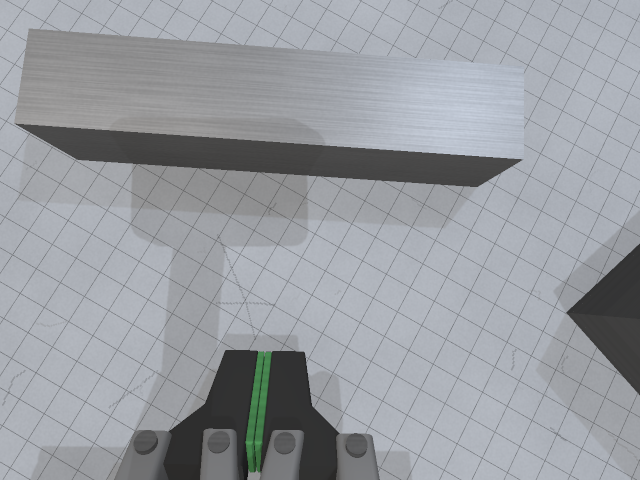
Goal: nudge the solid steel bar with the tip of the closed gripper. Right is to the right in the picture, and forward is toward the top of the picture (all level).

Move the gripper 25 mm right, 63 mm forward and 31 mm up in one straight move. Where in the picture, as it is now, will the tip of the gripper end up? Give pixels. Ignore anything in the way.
[371, 96]

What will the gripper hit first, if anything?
Nothing
